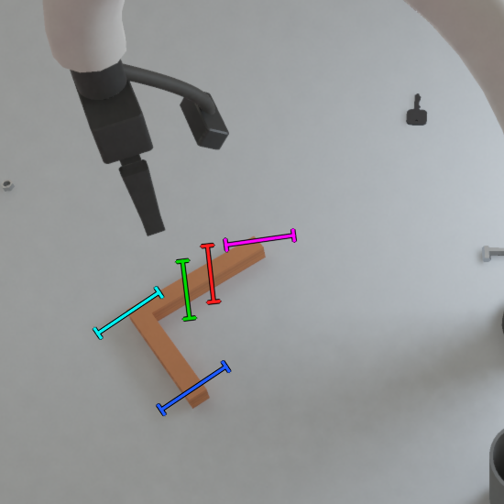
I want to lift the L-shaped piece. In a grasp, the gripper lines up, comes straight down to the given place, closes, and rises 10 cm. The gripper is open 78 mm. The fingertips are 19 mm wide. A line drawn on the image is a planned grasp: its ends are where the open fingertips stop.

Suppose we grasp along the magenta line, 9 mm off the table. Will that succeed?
No.
